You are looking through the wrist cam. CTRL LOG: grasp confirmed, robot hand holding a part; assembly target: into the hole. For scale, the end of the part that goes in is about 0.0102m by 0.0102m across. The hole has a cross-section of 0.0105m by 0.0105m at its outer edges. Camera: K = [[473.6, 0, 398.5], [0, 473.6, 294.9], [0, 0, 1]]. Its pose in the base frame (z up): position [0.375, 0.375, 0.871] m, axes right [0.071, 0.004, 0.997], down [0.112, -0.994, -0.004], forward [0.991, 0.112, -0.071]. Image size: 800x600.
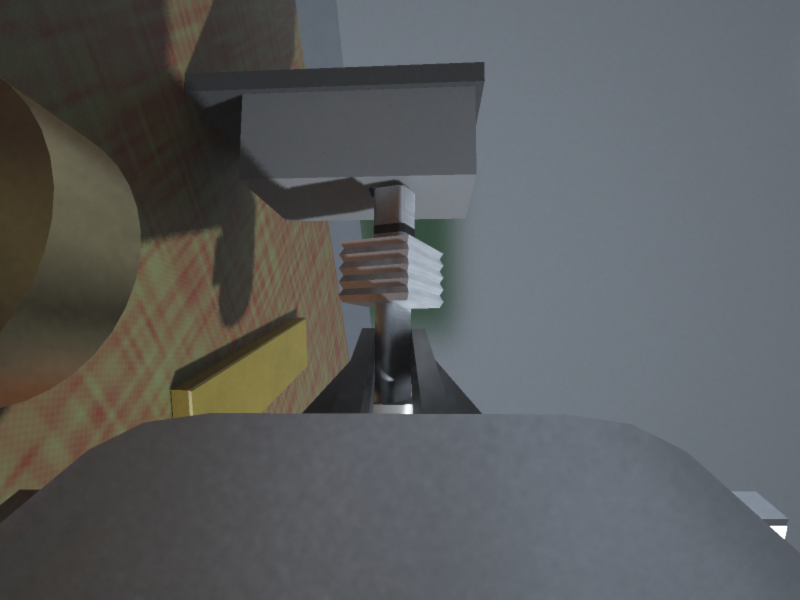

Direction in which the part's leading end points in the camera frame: [0.01, -0.99, 0.11]
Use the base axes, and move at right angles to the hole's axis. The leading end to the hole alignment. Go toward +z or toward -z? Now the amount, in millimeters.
-z, 3 mm
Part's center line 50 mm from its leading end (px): (393, 355)
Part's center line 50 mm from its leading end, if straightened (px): (393, 355)
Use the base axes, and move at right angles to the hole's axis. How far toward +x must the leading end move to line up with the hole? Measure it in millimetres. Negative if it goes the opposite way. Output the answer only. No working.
6
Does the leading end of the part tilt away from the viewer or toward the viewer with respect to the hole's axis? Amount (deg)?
Toward, 0.1°
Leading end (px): (394, 191)
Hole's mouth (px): (386, 192)
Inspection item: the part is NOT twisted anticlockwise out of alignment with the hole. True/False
False
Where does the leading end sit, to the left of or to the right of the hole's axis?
Right
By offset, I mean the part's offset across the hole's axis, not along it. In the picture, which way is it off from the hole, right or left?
right
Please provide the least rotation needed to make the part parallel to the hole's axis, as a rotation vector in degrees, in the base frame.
[0, 0, 0]
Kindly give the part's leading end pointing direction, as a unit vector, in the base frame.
[0.00, 1.00, 0.00]
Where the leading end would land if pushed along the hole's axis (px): (394, 185)
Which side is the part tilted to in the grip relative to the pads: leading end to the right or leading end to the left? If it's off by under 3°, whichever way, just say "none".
none
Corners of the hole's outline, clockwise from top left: (367, 187), (401, 186), (403, 197), (371, 197)
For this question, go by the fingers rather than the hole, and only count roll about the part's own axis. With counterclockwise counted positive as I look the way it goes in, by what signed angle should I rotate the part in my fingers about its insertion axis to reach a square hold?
-24.7°
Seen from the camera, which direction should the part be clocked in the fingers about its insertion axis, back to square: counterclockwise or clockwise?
clockwise
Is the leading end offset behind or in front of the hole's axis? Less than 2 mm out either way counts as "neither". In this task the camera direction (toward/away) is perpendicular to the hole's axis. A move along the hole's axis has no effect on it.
In front
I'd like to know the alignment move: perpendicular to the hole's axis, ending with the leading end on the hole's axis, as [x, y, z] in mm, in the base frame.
[6.4, 0.0, -3.3]
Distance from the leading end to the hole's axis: 7 mm
